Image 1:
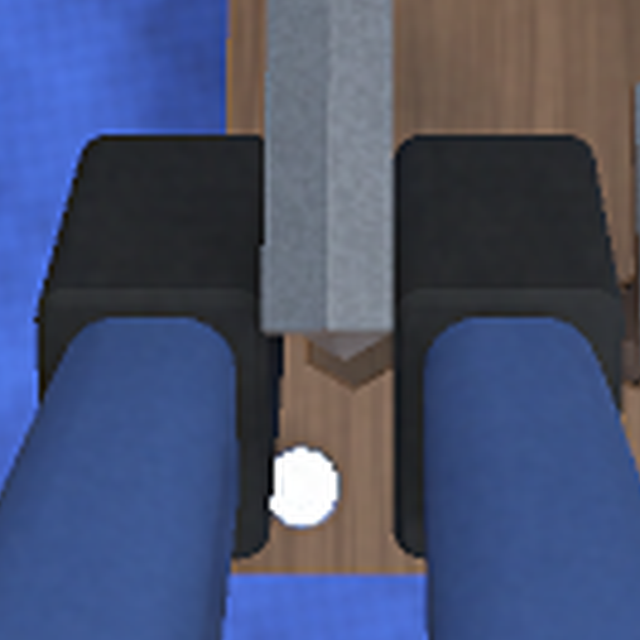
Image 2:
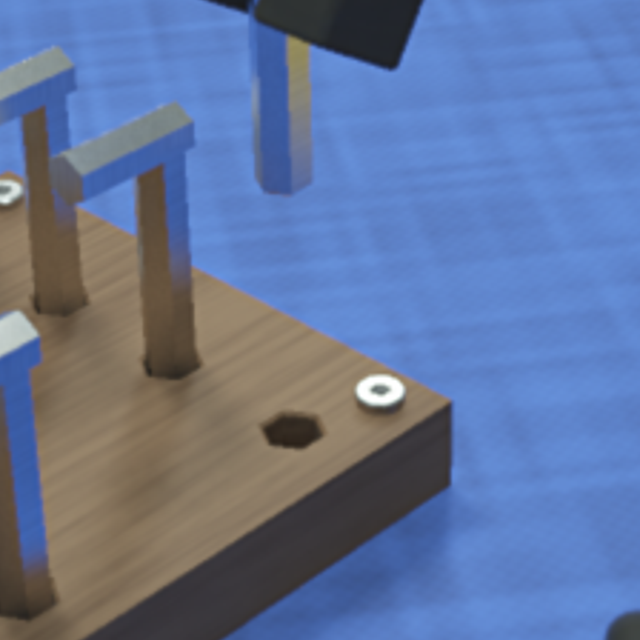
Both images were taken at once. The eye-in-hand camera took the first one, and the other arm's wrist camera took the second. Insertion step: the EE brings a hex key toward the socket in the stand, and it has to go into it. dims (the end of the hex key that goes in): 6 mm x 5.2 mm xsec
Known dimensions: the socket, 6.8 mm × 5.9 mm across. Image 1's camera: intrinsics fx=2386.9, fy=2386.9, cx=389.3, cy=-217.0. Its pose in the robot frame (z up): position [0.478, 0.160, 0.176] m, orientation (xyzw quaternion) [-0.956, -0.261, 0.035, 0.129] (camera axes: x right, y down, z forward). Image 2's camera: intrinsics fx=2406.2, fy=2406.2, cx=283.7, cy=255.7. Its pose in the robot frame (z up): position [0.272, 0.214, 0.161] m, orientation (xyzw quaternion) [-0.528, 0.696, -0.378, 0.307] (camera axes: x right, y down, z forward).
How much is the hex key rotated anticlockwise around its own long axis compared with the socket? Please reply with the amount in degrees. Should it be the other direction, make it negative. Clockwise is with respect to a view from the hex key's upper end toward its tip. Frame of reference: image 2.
0
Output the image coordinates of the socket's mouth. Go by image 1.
[354, 332]
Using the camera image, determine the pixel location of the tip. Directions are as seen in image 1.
[344, 304]
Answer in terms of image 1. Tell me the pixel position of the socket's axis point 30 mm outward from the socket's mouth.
[346, 308]
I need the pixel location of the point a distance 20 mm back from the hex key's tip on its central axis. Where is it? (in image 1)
[337, 281]
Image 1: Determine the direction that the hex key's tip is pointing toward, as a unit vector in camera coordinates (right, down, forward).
[0.00, 0.27, 0.96]
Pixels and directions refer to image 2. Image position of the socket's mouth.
[292, 429]
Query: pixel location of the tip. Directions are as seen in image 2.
[283, 183]
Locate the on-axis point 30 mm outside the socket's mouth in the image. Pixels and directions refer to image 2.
[284, 183]
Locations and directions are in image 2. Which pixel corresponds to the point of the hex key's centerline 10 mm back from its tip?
[280, 93]
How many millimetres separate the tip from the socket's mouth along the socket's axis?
30.1 mm
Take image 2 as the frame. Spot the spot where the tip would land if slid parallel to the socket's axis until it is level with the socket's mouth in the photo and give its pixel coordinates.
[291, 430]
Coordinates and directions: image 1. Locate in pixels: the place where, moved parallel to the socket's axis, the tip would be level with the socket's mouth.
[352, 329]
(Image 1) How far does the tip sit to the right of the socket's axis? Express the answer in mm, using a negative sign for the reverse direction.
-0.1
